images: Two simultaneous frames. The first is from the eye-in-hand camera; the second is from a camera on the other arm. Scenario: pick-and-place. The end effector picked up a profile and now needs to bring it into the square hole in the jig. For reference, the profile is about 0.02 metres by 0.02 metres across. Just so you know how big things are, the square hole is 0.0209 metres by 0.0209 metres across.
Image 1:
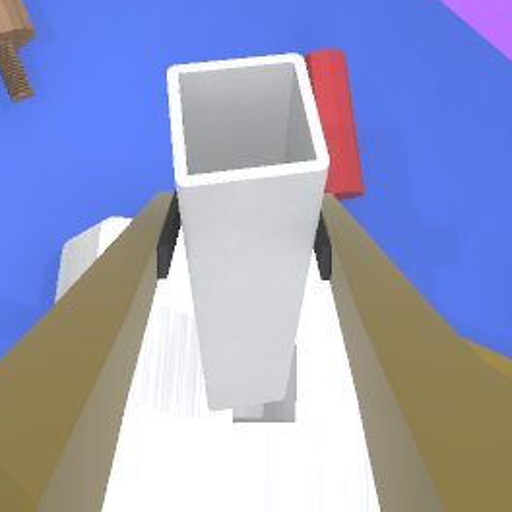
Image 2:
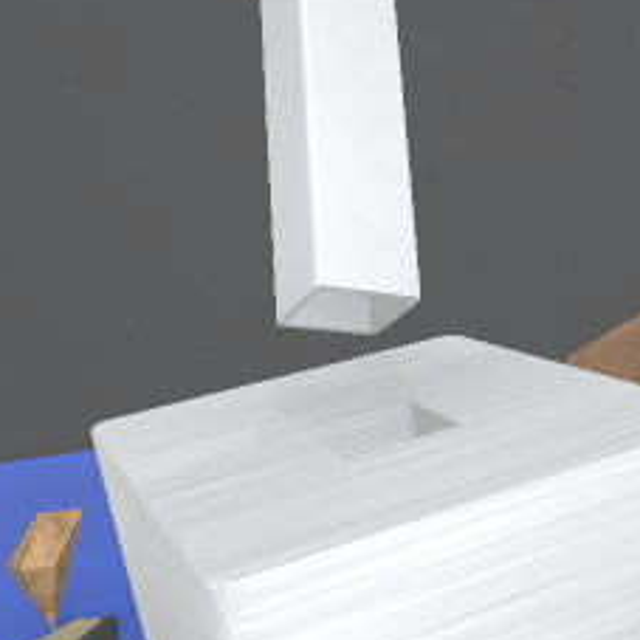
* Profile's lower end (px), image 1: (242, 364)
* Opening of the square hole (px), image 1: (265, 382)
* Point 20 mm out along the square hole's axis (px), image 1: (302, 384)
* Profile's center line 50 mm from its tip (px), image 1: (242, 291)
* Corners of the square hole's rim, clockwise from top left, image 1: (235, 341), (296, 344), (296, 422), (232, 423)
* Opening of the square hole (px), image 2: (379, 428)
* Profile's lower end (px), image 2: (348, 311)
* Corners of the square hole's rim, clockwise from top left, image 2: (299, 431), (409, 401), (462, 424), (343, 459)
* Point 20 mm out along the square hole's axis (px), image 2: (358, 311)
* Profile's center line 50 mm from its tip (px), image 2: (331, 65)
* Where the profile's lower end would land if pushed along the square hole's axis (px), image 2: (364, 403)
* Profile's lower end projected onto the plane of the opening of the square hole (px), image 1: (214, 364)
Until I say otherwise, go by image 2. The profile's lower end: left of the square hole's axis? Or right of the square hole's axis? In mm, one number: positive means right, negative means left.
-1.8
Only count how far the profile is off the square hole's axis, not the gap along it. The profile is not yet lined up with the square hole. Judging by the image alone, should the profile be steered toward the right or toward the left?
Toward the right
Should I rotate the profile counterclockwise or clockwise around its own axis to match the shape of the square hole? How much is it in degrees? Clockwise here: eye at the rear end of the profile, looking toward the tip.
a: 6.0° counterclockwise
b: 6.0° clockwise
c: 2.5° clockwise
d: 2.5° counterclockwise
b
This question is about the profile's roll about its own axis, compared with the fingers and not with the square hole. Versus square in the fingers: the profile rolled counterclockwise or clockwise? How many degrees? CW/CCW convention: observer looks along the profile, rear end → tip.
Counterclockwise, 8.4°
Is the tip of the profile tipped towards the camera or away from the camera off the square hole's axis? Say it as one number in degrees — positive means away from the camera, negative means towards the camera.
-31.1
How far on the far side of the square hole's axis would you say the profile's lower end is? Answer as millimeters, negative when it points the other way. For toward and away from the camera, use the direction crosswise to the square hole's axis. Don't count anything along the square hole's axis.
17.3
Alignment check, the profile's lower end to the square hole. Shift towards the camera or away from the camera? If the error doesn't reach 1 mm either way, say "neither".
Towards
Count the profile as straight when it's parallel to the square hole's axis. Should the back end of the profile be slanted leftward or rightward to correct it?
It should be slanted leftward.
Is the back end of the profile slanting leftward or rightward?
It slants rightward.
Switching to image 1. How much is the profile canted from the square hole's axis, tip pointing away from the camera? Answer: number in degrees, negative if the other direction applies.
28.0
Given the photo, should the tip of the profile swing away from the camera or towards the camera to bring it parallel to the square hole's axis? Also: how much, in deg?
Towards, 28.0°
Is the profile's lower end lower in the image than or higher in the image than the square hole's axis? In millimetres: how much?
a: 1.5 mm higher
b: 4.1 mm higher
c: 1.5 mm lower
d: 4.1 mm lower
b
